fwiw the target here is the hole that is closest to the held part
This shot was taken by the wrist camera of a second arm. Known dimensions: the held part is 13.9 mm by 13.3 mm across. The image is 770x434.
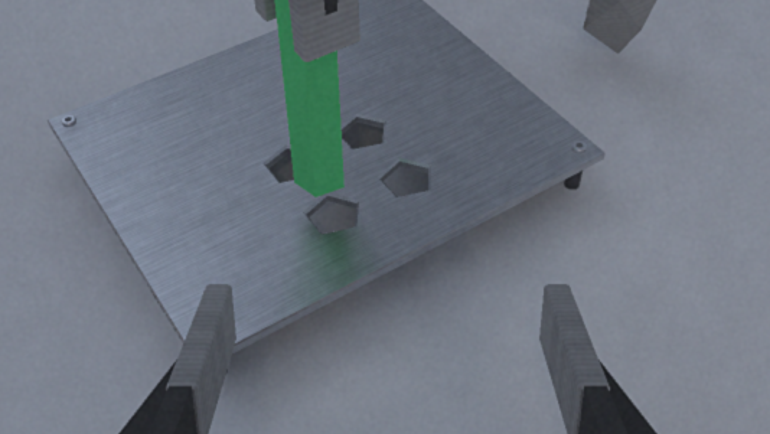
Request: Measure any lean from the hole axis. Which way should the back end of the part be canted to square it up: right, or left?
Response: It should be canted left.

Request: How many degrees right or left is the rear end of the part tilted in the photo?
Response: 1.6° right.

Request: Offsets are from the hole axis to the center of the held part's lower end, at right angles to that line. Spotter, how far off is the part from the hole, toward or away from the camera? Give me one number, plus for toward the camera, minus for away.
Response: -4.8 mm

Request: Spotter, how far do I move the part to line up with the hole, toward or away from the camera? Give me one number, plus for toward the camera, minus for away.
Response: +4.8 mm

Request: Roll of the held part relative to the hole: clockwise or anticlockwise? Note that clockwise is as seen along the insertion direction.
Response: Anticlockwise

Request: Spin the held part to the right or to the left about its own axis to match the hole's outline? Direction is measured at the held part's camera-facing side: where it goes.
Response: Left

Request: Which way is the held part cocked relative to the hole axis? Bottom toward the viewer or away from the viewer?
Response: Toward

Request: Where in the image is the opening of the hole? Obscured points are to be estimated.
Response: x=333, y=212

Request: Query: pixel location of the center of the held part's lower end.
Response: x=320, y=179

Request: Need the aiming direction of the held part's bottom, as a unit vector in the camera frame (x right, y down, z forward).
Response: [0.00, 0.68, 0.73]

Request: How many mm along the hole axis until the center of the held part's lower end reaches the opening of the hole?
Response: 8.7 mm

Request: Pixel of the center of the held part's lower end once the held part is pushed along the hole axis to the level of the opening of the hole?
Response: x=323, y=201

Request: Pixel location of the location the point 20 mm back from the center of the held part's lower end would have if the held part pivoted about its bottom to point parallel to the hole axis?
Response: x=314, y=124
